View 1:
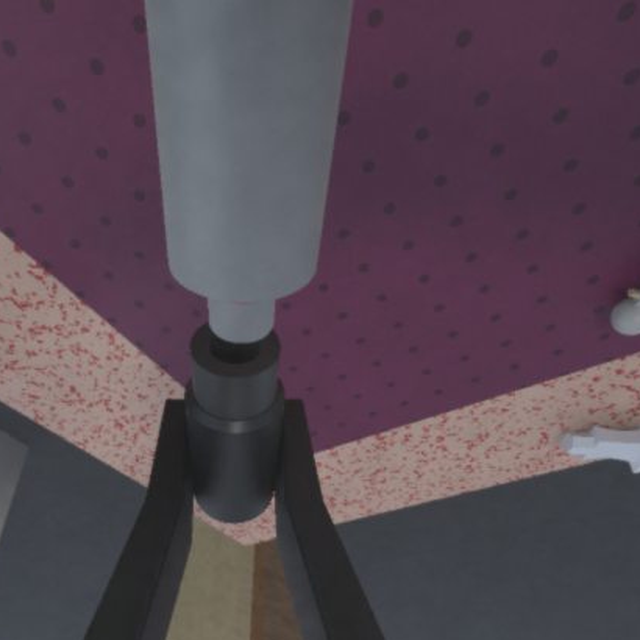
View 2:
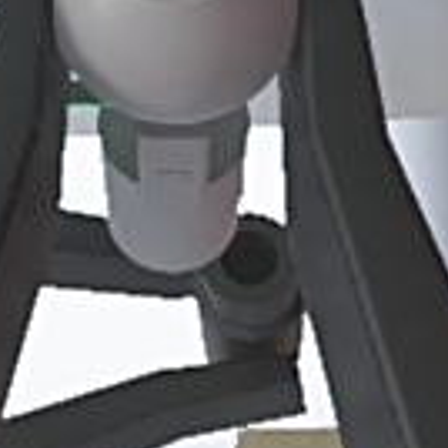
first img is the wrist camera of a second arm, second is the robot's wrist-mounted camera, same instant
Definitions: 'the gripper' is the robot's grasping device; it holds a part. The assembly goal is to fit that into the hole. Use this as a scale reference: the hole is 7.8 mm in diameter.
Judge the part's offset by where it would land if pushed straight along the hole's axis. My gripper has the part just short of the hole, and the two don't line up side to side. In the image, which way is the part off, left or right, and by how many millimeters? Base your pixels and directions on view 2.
Left, 9.4 mm

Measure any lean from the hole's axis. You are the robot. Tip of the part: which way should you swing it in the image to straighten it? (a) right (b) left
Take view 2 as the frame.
a

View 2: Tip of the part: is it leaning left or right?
Left.
